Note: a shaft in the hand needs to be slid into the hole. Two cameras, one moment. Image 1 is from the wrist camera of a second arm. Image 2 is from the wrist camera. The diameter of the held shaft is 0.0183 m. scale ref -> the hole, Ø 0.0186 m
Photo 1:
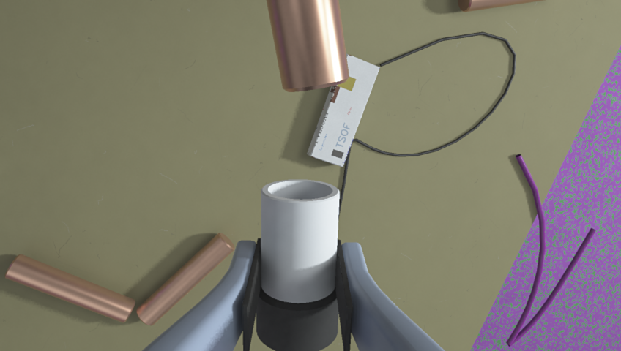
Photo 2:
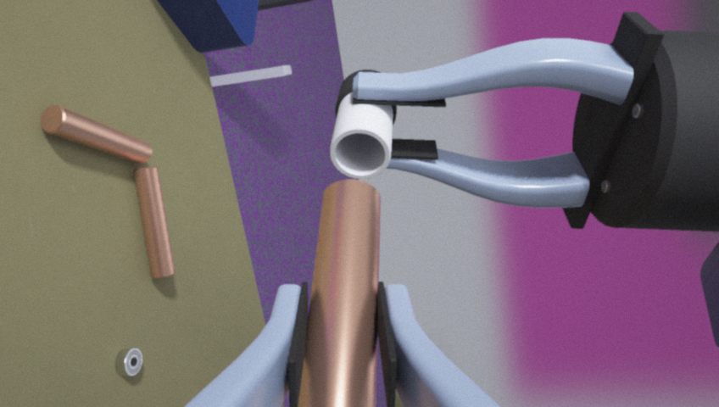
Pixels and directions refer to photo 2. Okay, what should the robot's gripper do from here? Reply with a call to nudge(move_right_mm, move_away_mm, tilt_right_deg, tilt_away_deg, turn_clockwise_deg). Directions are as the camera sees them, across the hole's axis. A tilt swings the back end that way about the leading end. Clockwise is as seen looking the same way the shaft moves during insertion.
nudge(0.8, 3.7, -3, -11, 0)
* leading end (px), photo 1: (316, 86)
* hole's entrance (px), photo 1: (300, 189)
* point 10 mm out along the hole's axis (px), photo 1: (301, 155)
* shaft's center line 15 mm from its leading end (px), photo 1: (307, 28)
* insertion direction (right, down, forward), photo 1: [-0.03, 0.97, 0.26]
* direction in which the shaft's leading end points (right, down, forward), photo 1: [0.17, 0.94, 0.29]
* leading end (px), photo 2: (352, 196)
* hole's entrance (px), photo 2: (360, 154)
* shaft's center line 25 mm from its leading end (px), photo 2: (347, 263)
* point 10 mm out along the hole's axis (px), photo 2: (357, 170)
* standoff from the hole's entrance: 29.2 mm
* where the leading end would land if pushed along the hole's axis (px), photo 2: (359, 146)
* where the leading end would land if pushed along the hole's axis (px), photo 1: (313, 189)
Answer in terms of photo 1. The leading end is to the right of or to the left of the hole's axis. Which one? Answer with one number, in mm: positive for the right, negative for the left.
3.7
